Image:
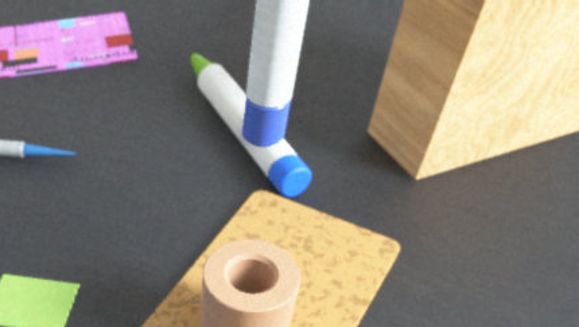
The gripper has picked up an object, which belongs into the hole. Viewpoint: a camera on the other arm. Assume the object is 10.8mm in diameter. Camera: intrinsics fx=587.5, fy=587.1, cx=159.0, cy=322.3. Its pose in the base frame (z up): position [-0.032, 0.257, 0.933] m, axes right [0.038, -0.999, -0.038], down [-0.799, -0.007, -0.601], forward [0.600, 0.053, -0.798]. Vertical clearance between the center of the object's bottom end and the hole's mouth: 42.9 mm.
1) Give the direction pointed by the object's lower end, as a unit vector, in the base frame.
[0.02, 0.02, -1.00]
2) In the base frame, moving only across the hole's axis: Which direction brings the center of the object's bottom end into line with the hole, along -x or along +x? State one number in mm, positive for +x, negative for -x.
-9.1
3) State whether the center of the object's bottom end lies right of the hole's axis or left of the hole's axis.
Left
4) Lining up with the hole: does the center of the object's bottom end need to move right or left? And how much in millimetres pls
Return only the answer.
Right, 1.6 mm
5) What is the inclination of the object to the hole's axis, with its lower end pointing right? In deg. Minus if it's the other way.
-1
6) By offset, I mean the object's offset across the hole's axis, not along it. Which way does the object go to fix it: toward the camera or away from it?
Toward the camera, 8.9 mm.
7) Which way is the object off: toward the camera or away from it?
Away from the camera, 8.9 mm.
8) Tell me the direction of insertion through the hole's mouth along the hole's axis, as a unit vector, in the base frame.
[0.00, 0.00, -1.00]
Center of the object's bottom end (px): (262, 136)
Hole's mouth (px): (251, 273)
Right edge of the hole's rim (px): (274, 275)
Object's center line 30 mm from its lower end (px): (279, 20)
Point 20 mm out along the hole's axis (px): (257, 225)
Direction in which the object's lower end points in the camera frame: [0.02, 0.58, 0.81]
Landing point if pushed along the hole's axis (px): (248, 251)
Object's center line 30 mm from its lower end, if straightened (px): (276, 19)
